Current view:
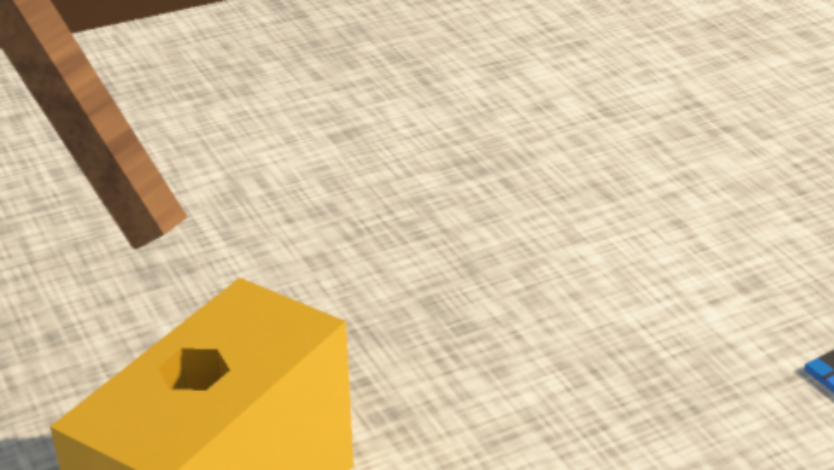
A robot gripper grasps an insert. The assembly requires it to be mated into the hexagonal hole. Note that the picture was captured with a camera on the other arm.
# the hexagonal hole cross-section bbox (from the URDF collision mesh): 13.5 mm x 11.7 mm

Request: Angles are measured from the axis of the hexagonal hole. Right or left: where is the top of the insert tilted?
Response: left
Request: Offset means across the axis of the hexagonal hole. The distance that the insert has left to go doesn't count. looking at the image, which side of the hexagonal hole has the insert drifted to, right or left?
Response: left
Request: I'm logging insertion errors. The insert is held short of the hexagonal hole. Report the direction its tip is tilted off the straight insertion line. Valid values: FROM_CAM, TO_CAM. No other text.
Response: TO_CAM
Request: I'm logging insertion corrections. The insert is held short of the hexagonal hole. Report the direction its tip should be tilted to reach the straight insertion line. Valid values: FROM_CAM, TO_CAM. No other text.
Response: FROM_CAM
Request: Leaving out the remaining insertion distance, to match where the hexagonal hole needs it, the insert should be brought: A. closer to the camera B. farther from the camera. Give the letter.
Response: B
